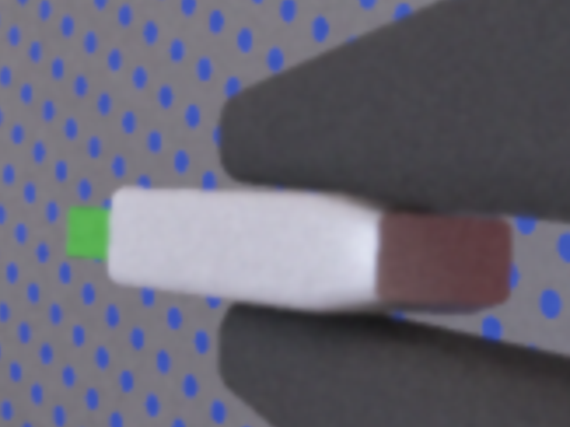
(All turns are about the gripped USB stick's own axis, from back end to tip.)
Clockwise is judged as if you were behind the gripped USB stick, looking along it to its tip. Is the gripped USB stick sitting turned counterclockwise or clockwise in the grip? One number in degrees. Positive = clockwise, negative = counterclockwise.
4
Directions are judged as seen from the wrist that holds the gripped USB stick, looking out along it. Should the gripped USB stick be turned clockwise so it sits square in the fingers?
no
